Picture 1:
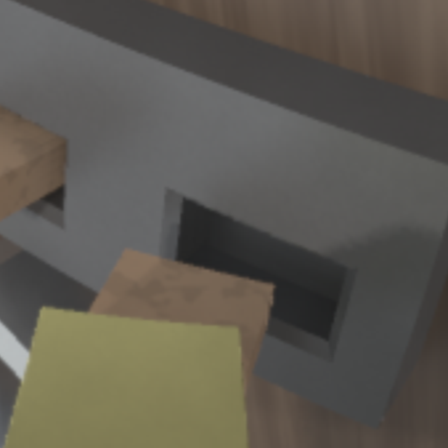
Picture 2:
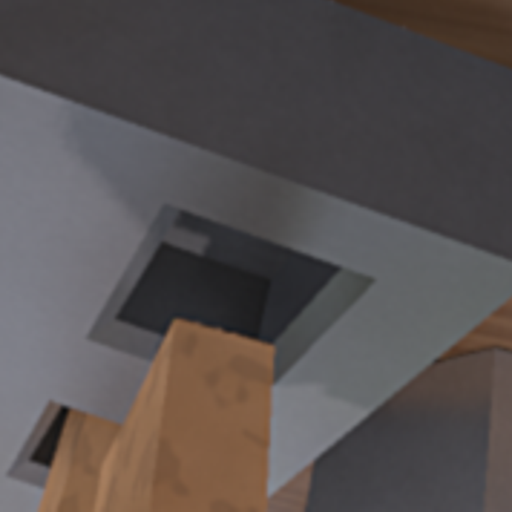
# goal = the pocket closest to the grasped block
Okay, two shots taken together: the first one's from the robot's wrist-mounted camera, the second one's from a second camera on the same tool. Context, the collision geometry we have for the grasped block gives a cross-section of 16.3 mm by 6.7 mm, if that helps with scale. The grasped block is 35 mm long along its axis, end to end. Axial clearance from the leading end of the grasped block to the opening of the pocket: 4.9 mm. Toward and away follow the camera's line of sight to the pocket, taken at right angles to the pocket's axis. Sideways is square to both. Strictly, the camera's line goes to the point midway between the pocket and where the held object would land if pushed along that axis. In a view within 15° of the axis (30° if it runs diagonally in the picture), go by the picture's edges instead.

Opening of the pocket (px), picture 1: (248, 276)
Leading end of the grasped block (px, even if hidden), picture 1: (198, 285)
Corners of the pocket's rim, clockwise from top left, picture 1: (175, 202), (341, 274), (322, 348), (167, 275)
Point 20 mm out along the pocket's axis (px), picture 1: (141, 378)
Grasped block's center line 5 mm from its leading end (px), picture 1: (184, 316)
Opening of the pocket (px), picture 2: (217, 312)
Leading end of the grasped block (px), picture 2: (185, 400)
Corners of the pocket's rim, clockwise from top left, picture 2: (180, 221), (346, 280), (247, 386), (108, 338)
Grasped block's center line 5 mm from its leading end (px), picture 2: (177, 471)
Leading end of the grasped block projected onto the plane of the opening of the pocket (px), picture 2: (203, 330)
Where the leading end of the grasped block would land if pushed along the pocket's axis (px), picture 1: (221, 264)
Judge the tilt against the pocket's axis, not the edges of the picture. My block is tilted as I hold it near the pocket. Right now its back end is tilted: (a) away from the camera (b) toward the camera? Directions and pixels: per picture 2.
b
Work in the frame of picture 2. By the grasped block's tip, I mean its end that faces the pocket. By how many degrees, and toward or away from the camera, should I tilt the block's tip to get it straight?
16.2 degrees, toward the camera.
